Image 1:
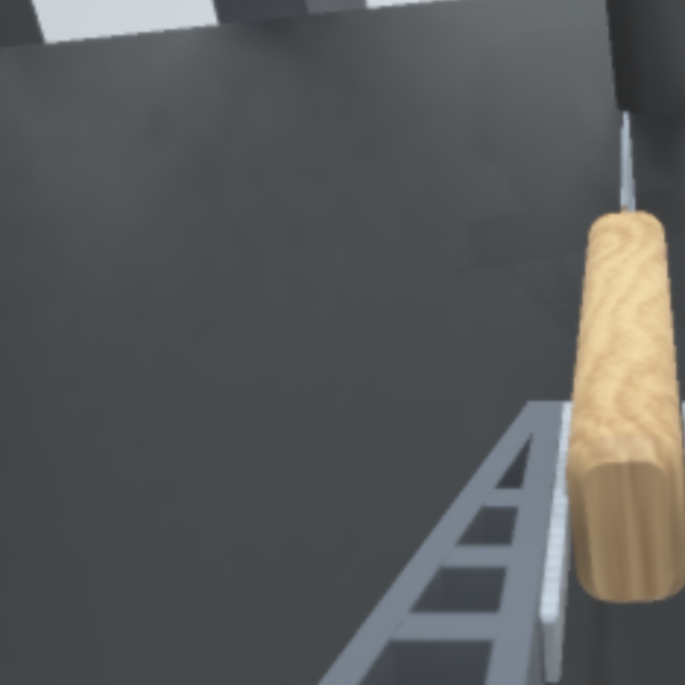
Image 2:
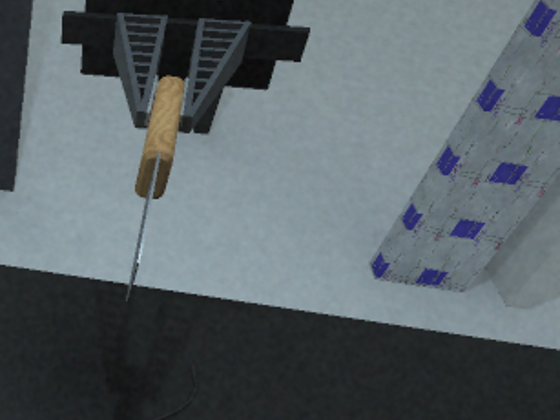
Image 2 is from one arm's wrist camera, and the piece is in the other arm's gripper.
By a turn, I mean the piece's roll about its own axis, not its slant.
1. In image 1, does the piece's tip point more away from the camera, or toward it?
Away
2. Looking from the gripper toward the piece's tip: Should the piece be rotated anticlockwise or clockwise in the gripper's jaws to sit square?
Clockwise
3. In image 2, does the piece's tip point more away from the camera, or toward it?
Toward
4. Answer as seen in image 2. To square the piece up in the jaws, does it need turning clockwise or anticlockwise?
Anticlockwise
